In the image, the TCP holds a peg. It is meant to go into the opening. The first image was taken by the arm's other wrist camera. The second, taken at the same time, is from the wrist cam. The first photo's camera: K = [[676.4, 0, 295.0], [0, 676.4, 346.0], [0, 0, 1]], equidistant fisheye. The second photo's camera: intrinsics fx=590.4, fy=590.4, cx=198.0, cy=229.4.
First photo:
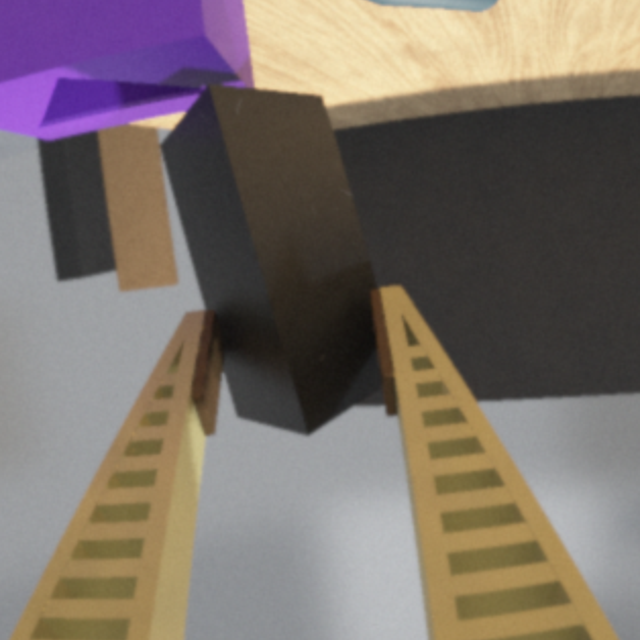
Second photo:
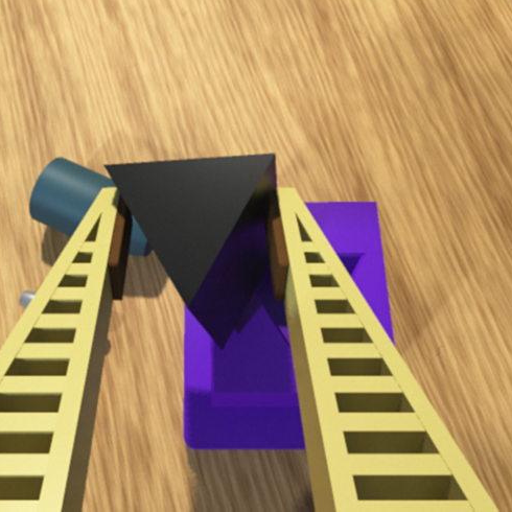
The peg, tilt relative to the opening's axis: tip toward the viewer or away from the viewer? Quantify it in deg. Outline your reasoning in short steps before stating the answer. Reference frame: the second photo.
Tip at [221, 279]
50 mm back along its center line: [199, 232]
If it were straight, that would be at [227, 221]
The difference has a component of 18.5 px toward the viewer
At about 3.61 px/mm, that's 18.5 / 3.61 = 5.1 mm
Its rear end leans asin(5.1 / 50) = 6° that way, so its tip points away from the viewer
Answer: away, 6°
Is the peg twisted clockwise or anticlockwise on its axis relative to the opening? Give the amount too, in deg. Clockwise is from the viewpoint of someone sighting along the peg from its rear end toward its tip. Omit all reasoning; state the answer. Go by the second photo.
0°
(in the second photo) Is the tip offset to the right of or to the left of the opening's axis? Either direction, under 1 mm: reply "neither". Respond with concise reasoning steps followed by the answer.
Tip at [221, 279], opening at [300, 291]
Gap along the axis ≈ 7.2 mm
Pushed straight in, it lands at [220, 286]
Its miss has a component of 77.5 px to the left
Scale that way ≈ 2.91 px/mm
Offset = 77.5 / 2.91 = 26.6 mm
Answer: left
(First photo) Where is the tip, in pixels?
[230, 109]
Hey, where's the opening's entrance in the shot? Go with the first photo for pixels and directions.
[106, 99]
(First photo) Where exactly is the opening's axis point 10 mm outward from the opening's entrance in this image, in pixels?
[111, 142]
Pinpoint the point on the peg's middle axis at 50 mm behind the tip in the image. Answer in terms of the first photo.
[292, 326]
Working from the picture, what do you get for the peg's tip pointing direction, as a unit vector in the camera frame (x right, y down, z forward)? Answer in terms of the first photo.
[-0.27, -0.96, -0.11]
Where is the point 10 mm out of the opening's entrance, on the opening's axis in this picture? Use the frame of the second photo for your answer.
[305, 282]
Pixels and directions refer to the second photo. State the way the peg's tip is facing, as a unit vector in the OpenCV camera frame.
[0.15, 0.32, 0.93]
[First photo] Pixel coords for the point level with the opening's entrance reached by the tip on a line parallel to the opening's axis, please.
[226, 78]
